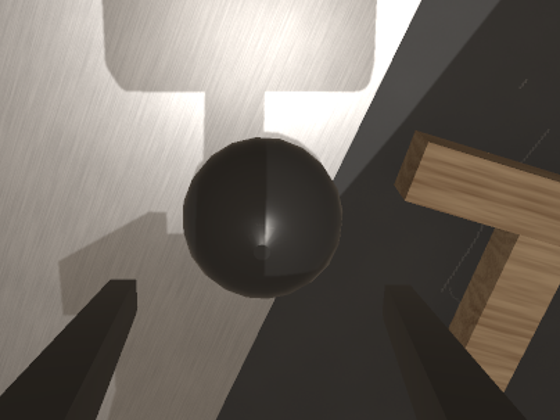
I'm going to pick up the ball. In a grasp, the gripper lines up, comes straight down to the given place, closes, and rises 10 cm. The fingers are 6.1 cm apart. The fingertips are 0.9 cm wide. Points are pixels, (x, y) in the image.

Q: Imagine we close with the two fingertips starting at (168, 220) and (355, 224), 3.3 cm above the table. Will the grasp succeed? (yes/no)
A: yes
